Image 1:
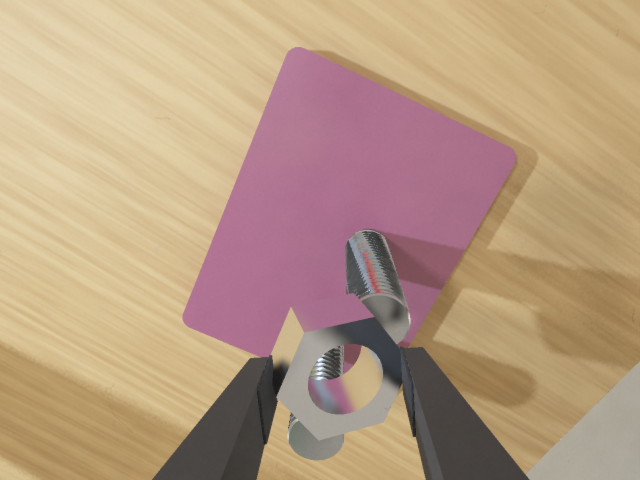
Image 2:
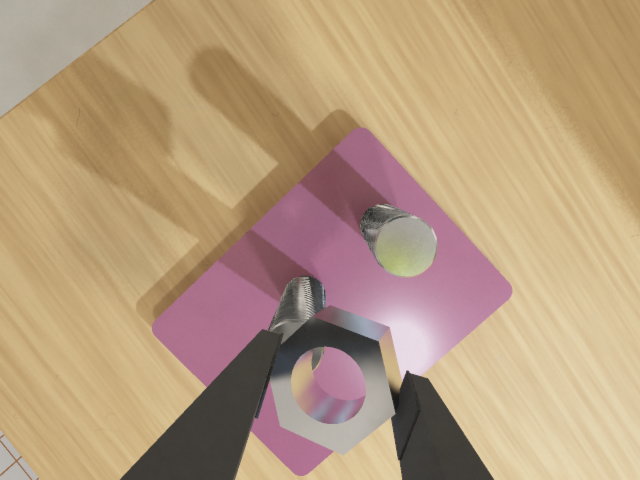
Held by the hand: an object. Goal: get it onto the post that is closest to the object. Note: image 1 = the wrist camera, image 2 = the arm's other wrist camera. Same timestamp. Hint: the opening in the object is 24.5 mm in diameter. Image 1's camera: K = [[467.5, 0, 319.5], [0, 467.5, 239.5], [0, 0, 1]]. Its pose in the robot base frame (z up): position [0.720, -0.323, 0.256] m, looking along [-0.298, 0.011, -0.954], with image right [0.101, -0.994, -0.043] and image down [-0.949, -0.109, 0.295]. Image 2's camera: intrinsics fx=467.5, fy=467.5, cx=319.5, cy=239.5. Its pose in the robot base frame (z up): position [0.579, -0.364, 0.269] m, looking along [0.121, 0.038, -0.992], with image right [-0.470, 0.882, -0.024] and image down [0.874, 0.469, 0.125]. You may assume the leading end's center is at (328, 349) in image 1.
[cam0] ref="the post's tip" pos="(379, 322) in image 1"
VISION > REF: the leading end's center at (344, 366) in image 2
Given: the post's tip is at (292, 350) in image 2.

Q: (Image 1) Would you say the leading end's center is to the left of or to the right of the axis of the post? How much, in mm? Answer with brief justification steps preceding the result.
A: Leading end at (328, 349), post at (379, 322)
Gap along the axis ≈ 10.3 mm
Pushed straight on, it lands at (329, 334)
Its miss has a component of 50.6 px left
Scale that way ≈ 2.7 px/mm
Offset = 50.6 / 2.7 = 18.7 mm
Final answer: Left, 18.7 mm
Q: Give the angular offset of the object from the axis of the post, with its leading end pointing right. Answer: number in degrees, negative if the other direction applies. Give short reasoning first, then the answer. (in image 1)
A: Leading end at (328, 349)
20 mm back along its center line: (345, 379)
If it were straight, that would be at (326, 382)
The difference has a component of 18.8 px right
At about 3.2 px/mm, that's 18.8 / 3.2 = 5.9 mm
Its rear end leans asin(5.9 / 20) = 17° that way, so its leading end points left
Final answer: -17
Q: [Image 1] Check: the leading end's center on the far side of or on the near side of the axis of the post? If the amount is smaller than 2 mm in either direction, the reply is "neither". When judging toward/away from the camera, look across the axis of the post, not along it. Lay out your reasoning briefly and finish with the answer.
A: Image 1: leading end at (328, 349), post at (379, 322)
Image 2: leading end at (344, 366), post at (292, 350)
Let g be the gap along the axis, d the offset away from image 1's camera, and s the offset to the right in image 1
s ≈ -18.7 mm
In image 1 it looks 6.5 mm out along the axis: 0.46 g + 0.88 d + 0.1 s = 6.5
In image 2 it looks 1.4 mm out along the axis: 0.36 g - 0.93 d - 0.09 s = 1.4
Solving: g = 10.1 mm, d = 4.2 mm
Final answer: Far side
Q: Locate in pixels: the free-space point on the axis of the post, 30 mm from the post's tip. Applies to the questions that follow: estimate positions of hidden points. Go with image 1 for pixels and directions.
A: (386, 367)
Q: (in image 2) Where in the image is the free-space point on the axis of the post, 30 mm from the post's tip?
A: (285, 384)
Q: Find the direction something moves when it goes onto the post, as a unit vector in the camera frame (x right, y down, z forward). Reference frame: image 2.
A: [0.02, -0.13, 0.99]
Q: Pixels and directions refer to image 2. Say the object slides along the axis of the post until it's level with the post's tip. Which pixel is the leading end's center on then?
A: (343, 355)
